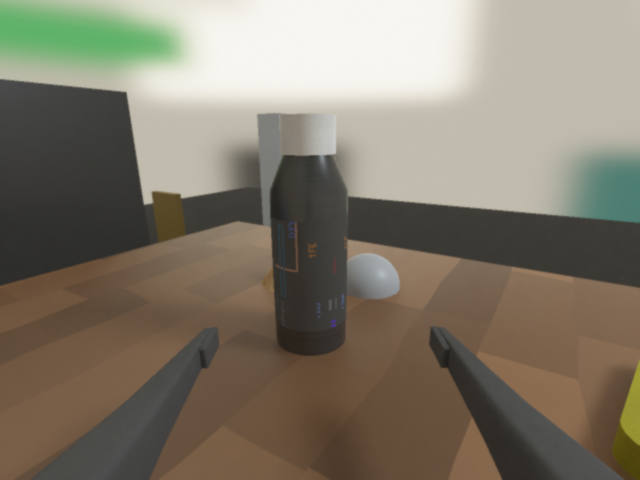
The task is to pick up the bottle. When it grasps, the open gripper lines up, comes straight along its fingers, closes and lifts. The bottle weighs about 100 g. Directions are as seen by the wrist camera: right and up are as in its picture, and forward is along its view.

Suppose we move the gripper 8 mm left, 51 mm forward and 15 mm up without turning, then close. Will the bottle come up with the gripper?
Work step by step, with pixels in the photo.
Open fingertips: (232, 281) and (383, 280)
Their height above the table: 41 mm
Way in: clear.
The fingers overlap it by 7 mm from their tips.
They meet a corner or a slope.
That's too steep for friction to hold.
Answer: No.
